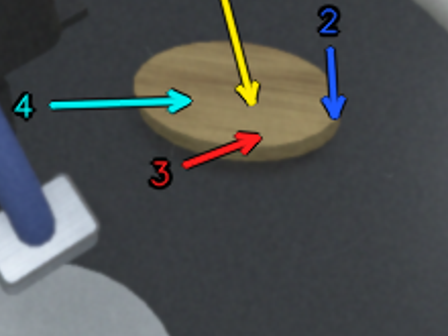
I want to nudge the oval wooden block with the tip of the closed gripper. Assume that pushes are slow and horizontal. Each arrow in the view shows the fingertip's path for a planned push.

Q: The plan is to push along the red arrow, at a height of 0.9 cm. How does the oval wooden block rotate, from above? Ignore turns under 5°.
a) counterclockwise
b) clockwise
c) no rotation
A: a
